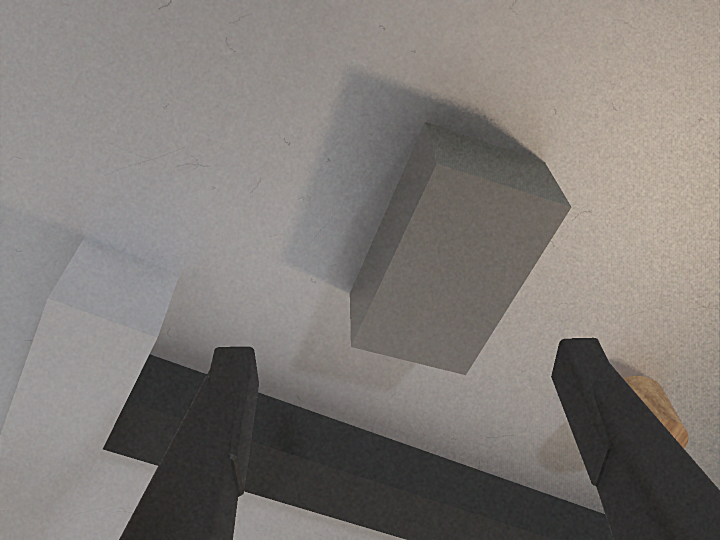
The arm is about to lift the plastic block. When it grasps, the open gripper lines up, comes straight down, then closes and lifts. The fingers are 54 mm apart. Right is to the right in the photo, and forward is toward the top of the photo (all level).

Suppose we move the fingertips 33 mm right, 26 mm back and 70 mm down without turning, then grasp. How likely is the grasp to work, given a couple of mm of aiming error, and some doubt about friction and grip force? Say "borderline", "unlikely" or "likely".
unlikely

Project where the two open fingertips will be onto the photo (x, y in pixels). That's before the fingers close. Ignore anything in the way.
(401, 260) and (583, 256)
